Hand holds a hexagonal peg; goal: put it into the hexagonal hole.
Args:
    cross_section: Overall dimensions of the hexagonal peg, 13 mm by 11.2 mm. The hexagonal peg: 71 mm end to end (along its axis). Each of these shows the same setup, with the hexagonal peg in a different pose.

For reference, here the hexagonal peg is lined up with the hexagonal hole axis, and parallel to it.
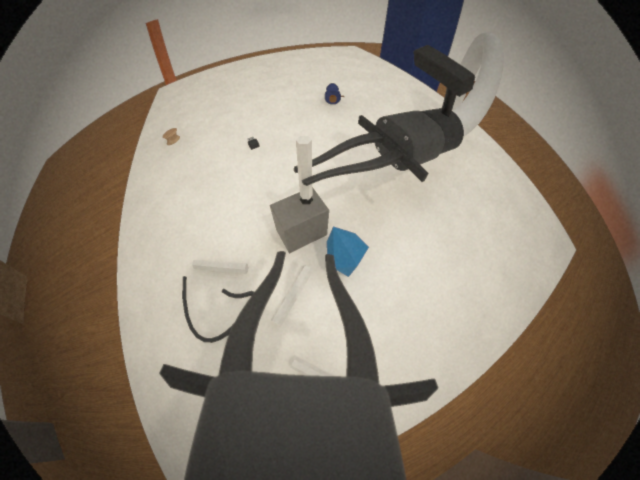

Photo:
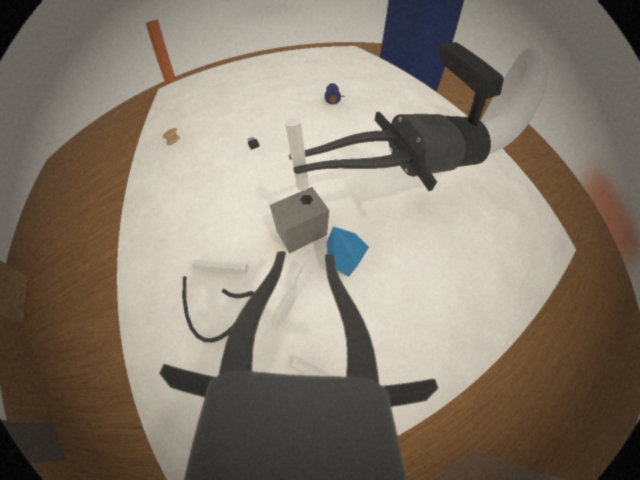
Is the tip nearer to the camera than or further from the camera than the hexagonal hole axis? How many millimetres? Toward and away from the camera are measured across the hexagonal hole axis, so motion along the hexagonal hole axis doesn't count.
2.1 mm nearer
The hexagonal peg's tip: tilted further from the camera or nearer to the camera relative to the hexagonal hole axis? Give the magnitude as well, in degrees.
4° nearer
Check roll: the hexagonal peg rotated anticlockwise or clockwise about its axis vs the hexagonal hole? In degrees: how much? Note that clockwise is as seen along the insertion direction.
11° clockwise
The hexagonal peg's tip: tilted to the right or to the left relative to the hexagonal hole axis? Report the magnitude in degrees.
4° right
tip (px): (302, 186)

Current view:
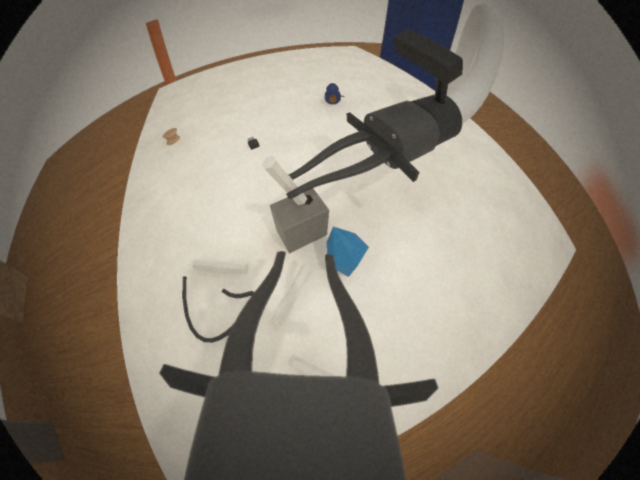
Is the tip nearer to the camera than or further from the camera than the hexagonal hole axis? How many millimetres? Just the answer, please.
2.8 mm nearer
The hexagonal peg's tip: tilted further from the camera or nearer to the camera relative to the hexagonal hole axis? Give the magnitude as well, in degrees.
10° further
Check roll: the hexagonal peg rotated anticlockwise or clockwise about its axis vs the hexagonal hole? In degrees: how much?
1° anticlockwise
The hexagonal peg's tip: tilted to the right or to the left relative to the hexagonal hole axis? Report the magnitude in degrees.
19° right
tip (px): (301, 199)

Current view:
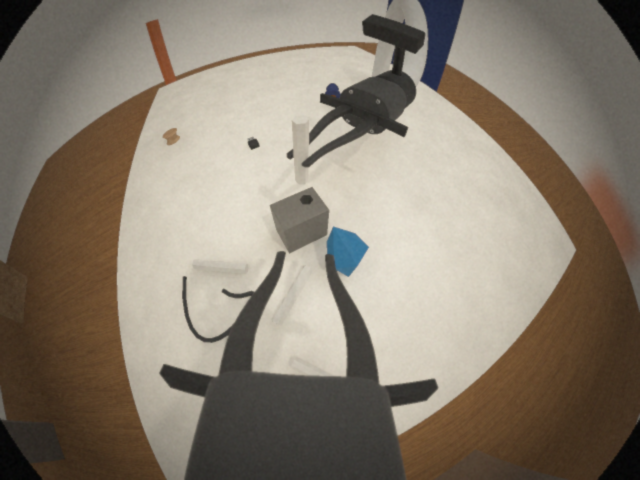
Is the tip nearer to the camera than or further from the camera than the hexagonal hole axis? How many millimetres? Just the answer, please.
3.1 mm further
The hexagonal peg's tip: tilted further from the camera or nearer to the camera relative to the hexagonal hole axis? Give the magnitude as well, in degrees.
2° further
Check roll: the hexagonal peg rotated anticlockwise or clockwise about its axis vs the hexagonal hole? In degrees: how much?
7° anticlockwise
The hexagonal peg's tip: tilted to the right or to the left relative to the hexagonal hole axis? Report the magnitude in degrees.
1° left
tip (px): (301, 180)

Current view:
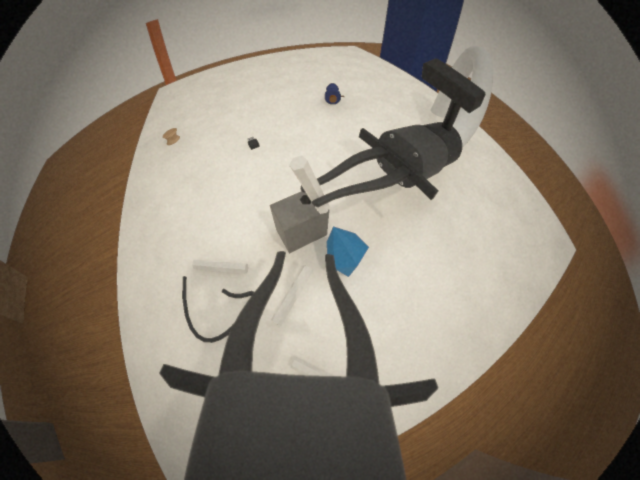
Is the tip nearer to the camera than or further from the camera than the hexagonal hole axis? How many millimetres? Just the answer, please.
24.9 mm nearer
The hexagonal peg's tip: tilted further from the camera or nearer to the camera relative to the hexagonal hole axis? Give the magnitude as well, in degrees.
10° further
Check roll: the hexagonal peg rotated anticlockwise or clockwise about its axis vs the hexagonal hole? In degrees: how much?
5° anticlockwise
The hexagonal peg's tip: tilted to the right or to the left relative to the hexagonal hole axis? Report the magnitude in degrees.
16° right
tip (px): (323, 207)
